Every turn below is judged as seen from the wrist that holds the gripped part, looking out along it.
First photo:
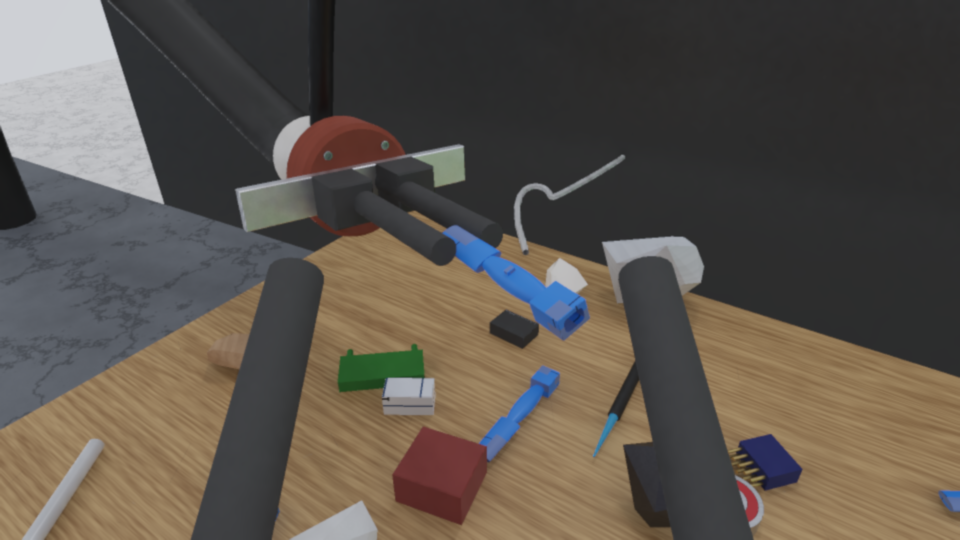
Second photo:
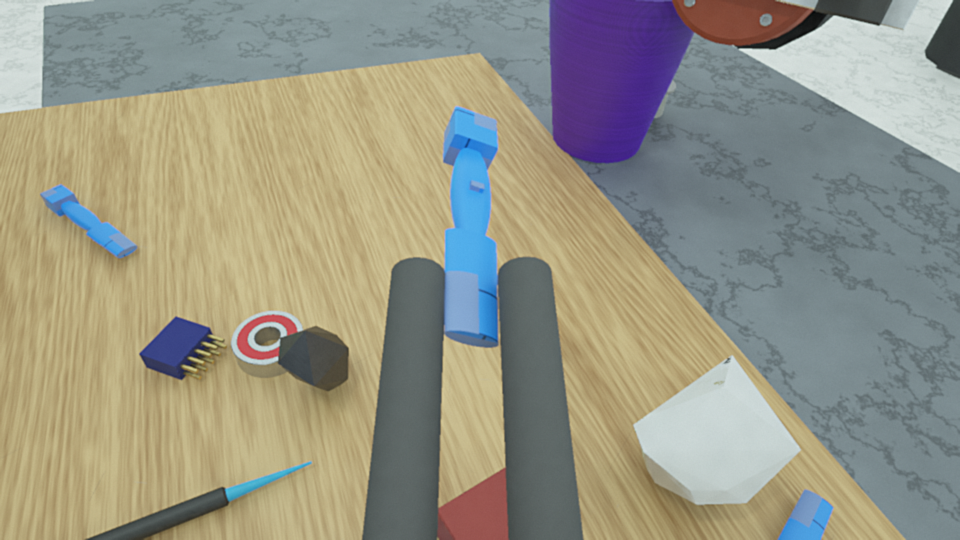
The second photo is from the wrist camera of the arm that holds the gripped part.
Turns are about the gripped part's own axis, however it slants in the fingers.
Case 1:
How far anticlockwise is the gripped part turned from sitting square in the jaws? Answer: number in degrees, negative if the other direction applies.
-22

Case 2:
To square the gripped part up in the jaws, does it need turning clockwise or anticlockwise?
anticlockwise
